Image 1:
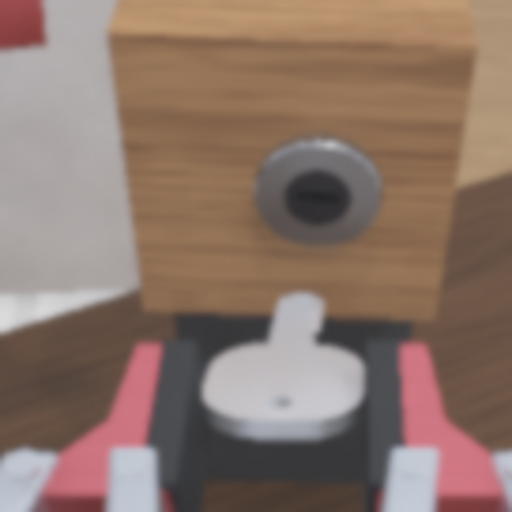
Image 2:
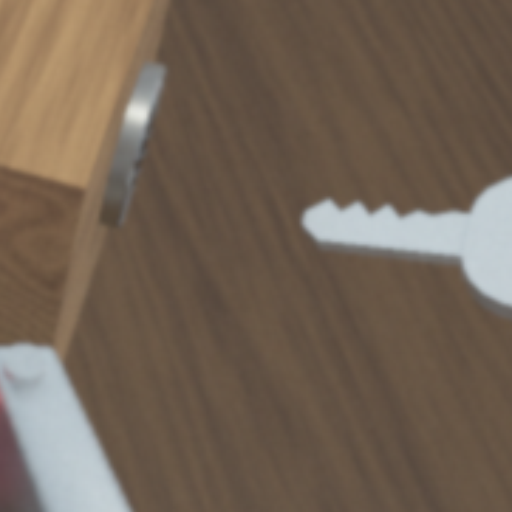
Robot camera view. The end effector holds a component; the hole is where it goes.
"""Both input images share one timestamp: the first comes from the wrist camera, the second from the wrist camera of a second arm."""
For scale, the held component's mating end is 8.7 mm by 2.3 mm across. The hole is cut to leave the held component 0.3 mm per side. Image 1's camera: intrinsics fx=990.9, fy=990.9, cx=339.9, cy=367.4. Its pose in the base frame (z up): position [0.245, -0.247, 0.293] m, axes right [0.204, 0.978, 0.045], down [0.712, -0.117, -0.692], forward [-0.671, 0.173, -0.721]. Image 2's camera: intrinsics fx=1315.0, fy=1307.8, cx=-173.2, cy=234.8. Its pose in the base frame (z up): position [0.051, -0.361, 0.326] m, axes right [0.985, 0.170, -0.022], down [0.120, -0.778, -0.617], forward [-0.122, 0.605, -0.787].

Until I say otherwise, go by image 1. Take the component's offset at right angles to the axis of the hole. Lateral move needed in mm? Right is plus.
2.4 mm

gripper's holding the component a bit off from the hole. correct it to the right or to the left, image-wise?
to the right

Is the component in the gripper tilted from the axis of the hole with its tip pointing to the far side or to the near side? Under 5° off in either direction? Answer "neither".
Far side

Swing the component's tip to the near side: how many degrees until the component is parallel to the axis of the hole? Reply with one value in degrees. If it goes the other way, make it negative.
18

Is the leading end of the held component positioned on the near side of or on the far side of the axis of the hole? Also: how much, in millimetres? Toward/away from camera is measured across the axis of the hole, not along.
4.5 mm to the far side

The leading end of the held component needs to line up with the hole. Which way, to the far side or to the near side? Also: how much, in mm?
4.5 mm to the near side

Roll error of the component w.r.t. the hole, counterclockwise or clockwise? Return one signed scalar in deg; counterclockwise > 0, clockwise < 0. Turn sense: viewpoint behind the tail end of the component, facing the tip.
3
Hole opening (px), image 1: (317, 198)
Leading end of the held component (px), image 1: (302, 299)
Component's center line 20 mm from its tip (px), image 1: (293, 343)
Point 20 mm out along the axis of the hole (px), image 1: (316, 257)
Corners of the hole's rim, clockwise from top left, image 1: (296, 191), (339, 193), (338, 204), (295, 203)
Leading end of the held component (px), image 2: (304, 221)
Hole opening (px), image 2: (143, 148)
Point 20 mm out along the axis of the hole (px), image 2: (266, 180)
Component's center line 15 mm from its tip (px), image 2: (405, 232)
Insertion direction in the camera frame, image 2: [-0.93, -0.28, 0.24]
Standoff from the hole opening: 27.6 mm
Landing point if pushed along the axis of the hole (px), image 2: (135, 176)
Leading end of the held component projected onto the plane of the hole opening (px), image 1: (306, 214)
